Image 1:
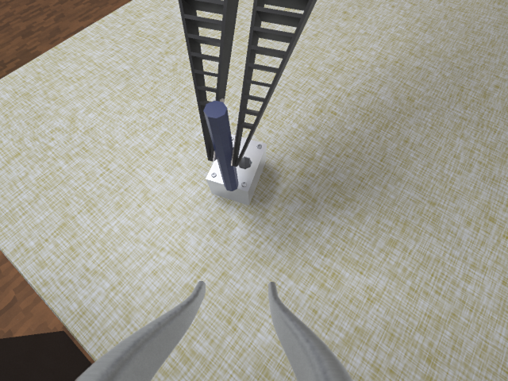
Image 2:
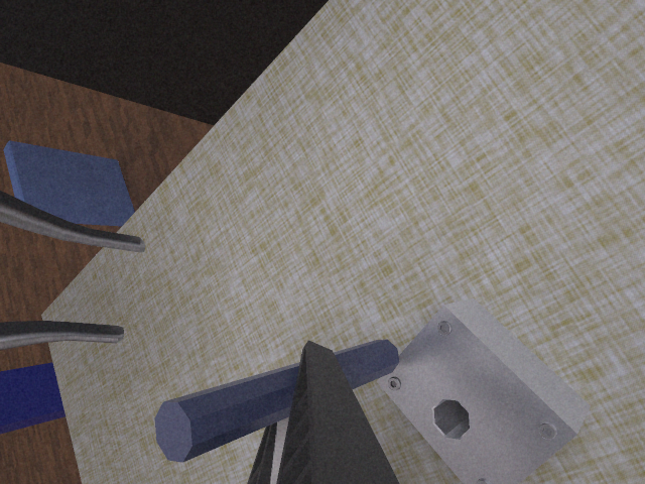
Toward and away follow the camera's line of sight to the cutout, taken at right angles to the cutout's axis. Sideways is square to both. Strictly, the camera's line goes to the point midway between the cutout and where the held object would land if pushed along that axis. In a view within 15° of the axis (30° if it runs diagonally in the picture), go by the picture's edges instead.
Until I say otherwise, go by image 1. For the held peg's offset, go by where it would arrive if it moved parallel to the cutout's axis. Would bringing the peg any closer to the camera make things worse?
Yes
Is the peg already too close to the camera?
Yes
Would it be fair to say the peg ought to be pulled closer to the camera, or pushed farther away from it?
pushed
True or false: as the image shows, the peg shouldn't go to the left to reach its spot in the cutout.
True
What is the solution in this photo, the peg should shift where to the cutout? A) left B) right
B
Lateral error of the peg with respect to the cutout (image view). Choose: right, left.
Left
